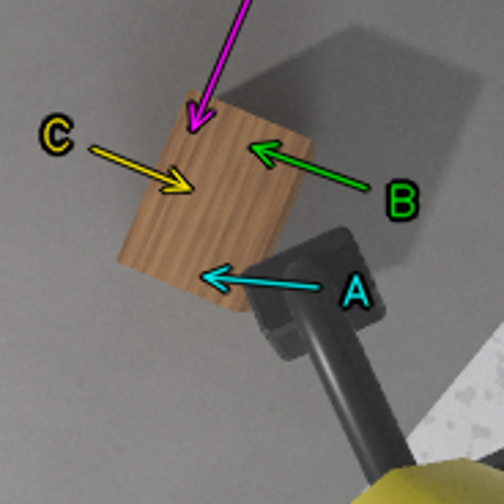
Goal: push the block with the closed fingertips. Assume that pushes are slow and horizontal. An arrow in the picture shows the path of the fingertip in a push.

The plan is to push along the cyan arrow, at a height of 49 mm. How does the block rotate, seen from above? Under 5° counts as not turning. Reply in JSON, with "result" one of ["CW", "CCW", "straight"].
{"result": "CW"}

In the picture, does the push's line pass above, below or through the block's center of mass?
Below it

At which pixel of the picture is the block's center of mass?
(219, 204)

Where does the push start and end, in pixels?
From (318, 287) to (205, 276)
